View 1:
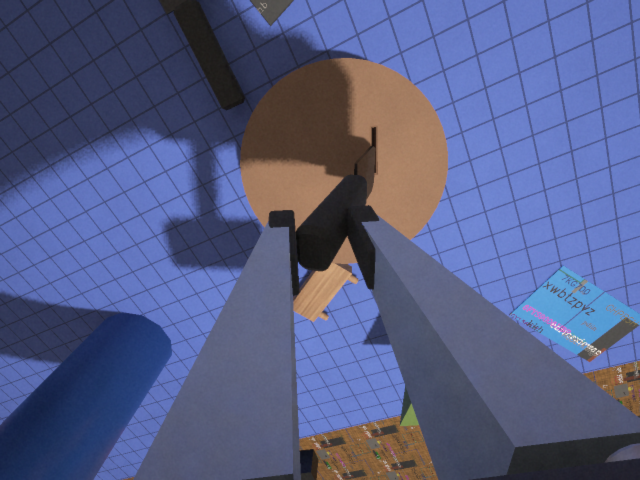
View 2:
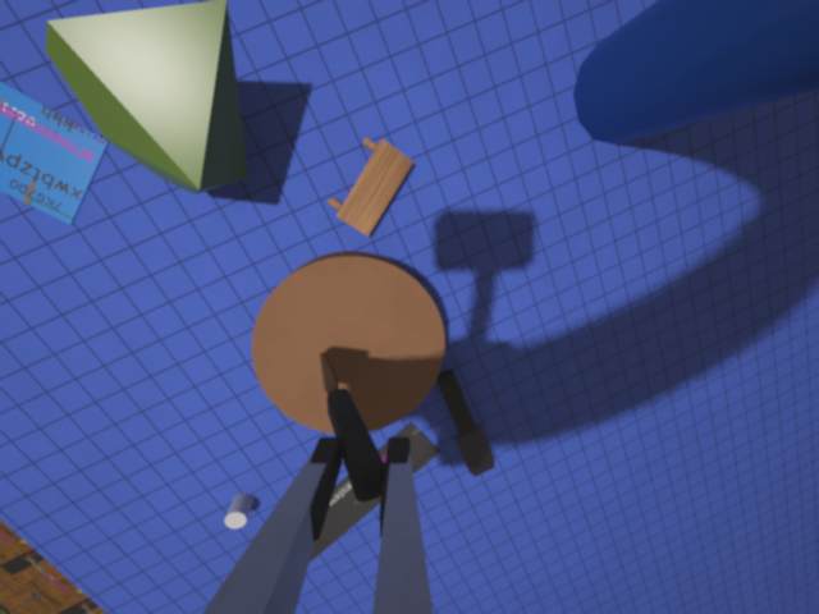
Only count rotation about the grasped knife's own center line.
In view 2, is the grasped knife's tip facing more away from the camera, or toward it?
Away
